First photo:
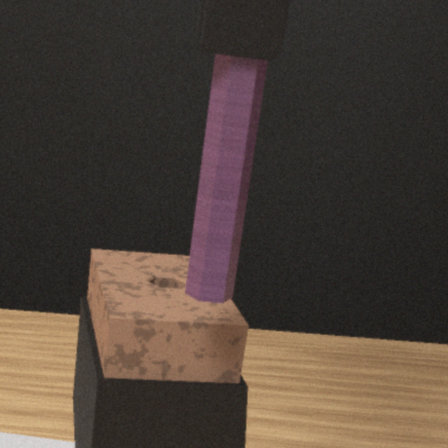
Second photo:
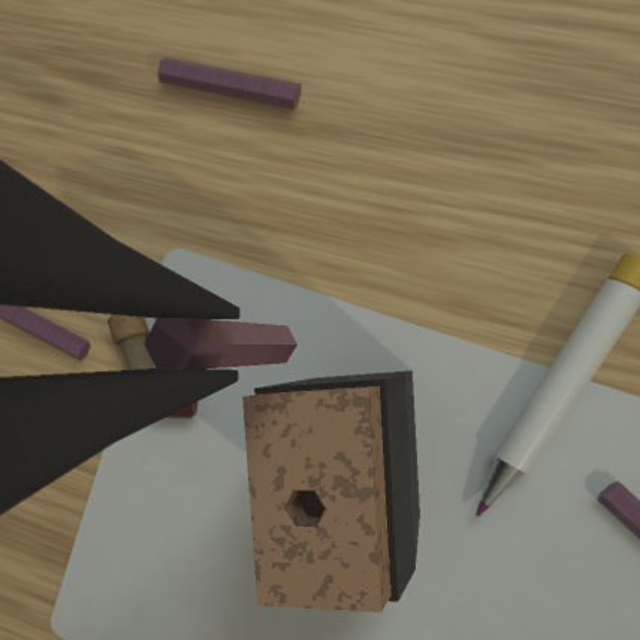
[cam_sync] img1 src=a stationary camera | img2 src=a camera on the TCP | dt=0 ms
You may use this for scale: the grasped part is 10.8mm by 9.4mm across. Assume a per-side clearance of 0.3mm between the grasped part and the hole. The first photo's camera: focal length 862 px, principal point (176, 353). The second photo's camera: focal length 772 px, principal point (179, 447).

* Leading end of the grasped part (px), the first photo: (208, 295)
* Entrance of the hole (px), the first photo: (168, 281)
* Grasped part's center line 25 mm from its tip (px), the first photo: (224, 185)
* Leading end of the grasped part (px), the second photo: (276, 344)
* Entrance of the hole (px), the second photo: (303, 509)
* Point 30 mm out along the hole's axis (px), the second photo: (269, 532)
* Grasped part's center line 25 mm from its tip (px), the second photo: (243, 344)
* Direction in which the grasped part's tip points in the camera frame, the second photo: [0.41, -0.12, 0.90]
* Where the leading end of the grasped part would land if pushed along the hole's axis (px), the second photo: (289, 344)
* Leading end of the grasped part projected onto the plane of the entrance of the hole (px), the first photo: (202, 342)

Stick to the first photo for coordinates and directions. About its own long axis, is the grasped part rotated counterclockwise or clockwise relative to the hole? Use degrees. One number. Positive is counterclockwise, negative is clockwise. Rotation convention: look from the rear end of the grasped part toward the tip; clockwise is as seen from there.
-6

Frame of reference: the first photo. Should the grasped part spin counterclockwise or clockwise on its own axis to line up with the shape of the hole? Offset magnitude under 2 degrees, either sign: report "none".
Counterclockwise

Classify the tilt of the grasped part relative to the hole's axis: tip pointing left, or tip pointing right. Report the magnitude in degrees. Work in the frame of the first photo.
0 degrees

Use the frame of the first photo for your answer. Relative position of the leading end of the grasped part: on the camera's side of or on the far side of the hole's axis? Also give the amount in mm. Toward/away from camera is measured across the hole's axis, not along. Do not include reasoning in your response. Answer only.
43.6 mm to the camera's side

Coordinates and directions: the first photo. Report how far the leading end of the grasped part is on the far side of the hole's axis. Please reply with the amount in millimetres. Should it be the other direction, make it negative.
-43.6
